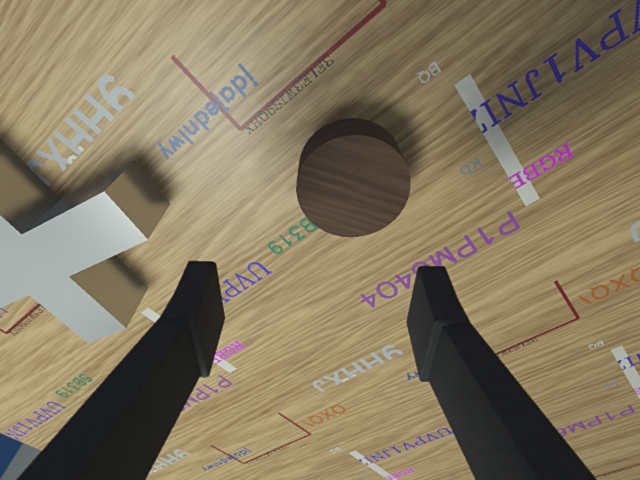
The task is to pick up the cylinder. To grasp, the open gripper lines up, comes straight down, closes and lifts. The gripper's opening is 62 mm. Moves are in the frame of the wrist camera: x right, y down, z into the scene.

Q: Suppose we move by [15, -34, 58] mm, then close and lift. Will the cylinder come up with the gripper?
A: Yes

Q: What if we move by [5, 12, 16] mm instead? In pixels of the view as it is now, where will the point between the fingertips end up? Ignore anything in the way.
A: [331, 320]

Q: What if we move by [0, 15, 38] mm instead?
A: [317, 316]

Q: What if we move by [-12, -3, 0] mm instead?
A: [280, 283]

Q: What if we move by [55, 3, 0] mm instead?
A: [485, 301]

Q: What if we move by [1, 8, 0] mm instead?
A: [319, 317]

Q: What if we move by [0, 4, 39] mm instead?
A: [317, 289]

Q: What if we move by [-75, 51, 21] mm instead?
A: [118, 421]

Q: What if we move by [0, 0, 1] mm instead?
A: [316, 293]
